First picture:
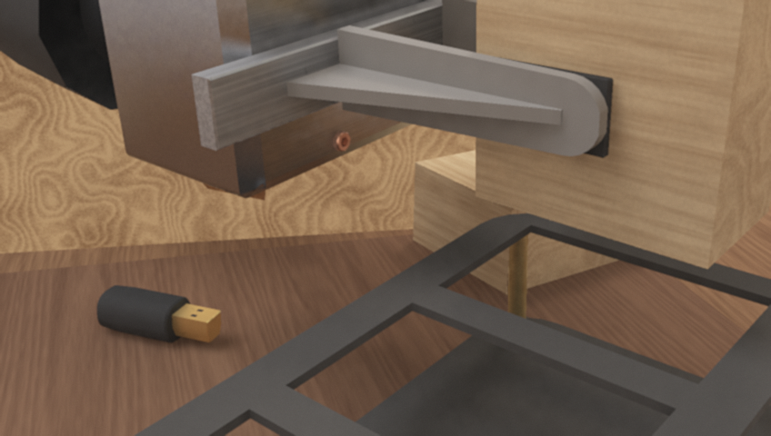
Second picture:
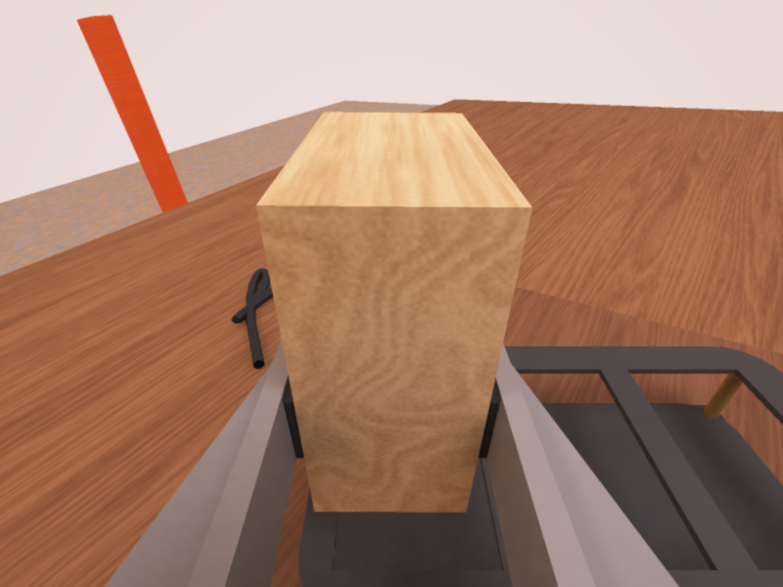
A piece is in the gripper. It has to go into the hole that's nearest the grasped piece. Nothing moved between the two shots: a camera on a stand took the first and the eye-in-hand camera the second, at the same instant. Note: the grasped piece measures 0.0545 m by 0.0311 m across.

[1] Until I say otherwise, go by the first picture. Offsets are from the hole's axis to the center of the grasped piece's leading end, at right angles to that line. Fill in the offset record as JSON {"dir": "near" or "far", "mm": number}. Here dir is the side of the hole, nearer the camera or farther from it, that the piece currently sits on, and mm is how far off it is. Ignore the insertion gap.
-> {"dir": "far", "mm": 6}
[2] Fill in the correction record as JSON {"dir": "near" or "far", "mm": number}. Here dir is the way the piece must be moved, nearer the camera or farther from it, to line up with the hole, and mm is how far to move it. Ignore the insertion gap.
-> {"dir": "near", "mm": 6}
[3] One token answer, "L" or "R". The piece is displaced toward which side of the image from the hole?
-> R
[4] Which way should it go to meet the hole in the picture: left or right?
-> Left
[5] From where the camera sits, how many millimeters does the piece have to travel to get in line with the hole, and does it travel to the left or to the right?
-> 2 mm, to the left
